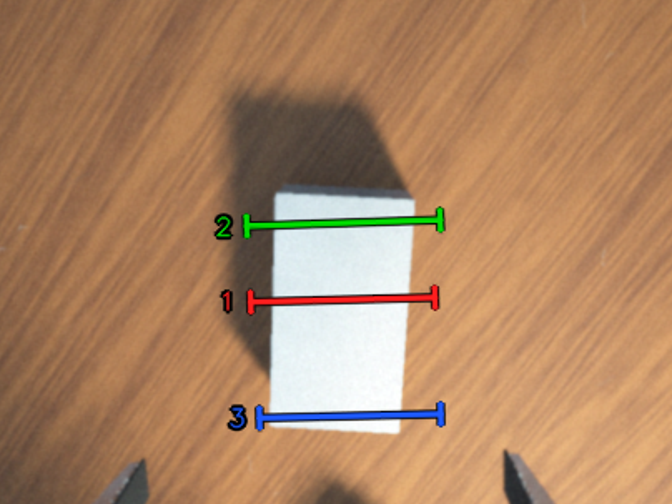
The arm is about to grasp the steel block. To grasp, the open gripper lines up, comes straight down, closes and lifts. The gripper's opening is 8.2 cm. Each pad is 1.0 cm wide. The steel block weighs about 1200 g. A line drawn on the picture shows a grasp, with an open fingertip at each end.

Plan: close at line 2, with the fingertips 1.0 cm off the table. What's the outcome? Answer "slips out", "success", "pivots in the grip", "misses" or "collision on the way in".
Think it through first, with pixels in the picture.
Open fingertips: (246, 226) and (440, 219)
Way in: clear.
The fingers overlap it by 1.8 cm from their tips.
Width at the pads: 5.4 cm
Once gripped, the pads press on it about 5° from head-on.
Weight: about 1200 g
Center of mass: (340, 306), 3.6 cm horizontally from the middle of where it's gripped
That's more twist than the pads can resist.
Answer: pivots in the grip
